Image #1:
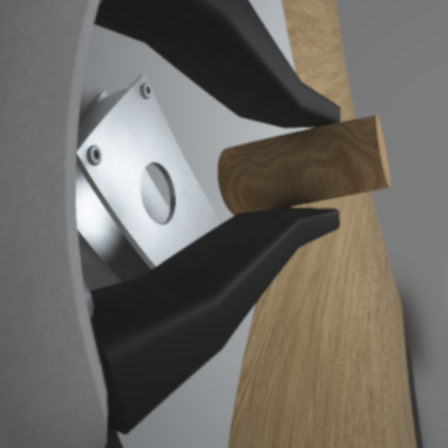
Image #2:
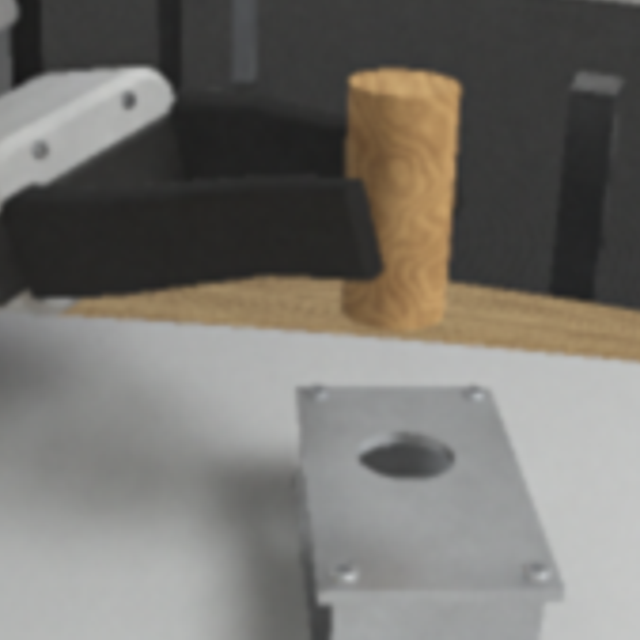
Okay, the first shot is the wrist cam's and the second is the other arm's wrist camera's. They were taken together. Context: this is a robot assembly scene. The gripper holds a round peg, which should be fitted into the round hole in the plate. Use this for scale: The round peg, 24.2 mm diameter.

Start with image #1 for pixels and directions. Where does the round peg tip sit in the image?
(234, 182)
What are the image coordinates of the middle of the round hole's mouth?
(158, 193)
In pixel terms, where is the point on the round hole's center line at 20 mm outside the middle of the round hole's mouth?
(197, 183)
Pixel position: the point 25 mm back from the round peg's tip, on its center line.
(297, 168)
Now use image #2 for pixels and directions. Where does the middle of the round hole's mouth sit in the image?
(405, 455)
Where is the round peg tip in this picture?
(392, 309)
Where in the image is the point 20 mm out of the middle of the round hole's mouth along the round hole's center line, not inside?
(410, 382)
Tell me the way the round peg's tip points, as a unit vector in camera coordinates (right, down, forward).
[-0.03, 0.83, 0.56]
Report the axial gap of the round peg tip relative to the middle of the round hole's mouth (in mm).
38.6
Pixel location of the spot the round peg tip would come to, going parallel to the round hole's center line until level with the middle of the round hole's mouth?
(383, 453)
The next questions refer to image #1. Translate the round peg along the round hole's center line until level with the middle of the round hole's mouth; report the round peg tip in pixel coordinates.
(153, 201)
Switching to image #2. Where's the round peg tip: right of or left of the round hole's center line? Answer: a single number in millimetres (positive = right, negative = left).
-5.4
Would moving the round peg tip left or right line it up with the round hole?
Right
